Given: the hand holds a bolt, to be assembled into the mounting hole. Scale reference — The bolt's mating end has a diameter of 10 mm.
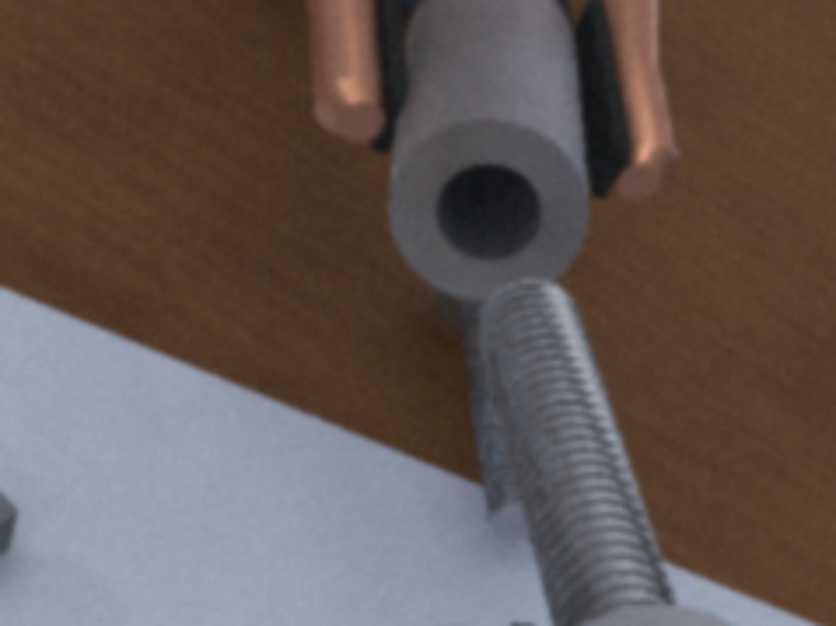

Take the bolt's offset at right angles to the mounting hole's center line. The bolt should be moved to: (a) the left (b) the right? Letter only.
a
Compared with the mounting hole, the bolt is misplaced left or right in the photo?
Right
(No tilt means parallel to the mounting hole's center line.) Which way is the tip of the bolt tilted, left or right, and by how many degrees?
Left, 8 degrees
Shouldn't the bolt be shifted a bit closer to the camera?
Yes
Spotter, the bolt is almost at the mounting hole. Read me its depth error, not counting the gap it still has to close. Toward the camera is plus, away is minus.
-5.7 mm
